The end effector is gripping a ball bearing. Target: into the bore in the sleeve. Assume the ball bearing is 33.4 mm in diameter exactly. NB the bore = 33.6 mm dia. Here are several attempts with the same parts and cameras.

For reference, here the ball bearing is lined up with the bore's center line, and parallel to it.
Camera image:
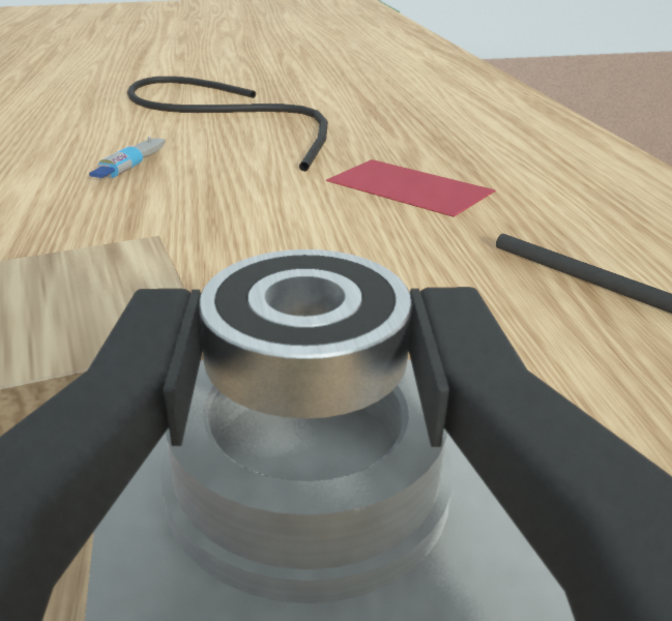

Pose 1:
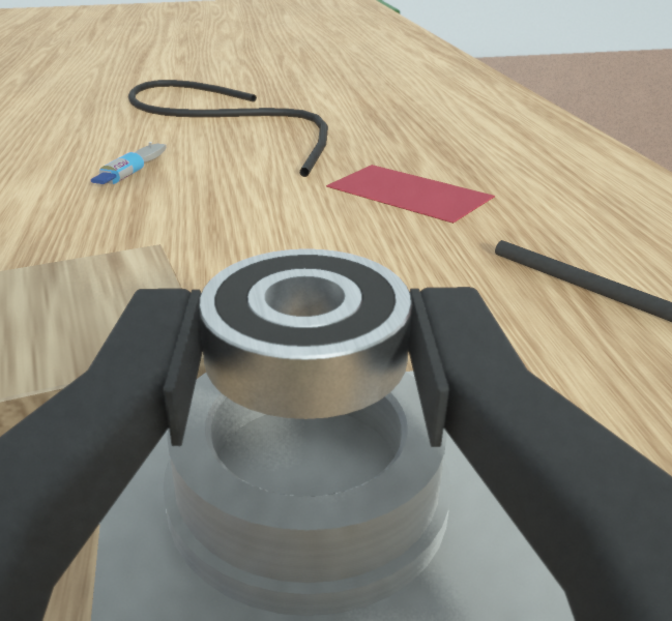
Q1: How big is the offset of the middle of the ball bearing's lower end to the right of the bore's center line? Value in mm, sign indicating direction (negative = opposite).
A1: 0.0
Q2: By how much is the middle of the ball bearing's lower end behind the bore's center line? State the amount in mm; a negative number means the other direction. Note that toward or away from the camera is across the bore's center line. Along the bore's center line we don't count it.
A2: -0.1
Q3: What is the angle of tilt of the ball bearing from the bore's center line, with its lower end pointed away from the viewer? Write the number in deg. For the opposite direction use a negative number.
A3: 0
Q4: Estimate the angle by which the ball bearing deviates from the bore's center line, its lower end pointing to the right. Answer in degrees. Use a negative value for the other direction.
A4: 0
